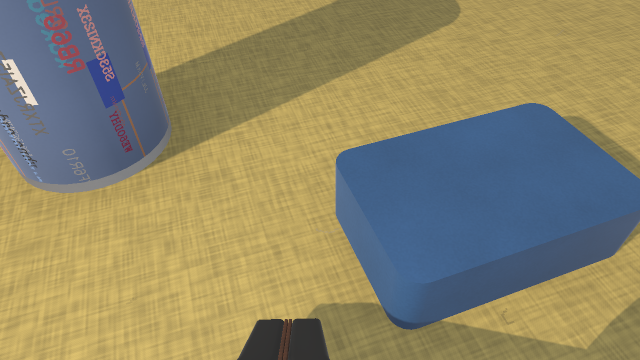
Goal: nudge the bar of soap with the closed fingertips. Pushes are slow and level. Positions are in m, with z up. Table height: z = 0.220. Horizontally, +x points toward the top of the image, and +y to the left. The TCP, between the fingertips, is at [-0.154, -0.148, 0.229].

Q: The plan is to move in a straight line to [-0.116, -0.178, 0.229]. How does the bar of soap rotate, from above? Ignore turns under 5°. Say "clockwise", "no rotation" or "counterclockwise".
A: clockwise

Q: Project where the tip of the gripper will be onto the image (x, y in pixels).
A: [383, 230]

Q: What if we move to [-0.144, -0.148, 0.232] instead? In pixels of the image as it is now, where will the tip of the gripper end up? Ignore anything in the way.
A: [290, 299]

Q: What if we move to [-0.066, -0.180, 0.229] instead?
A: [375, 136]

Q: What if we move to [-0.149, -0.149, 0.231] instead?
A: [292, 321]

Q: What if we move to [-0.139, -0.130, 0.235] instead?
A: [227, 279]

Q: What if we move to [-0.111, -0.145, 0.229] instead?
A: [286, 220]
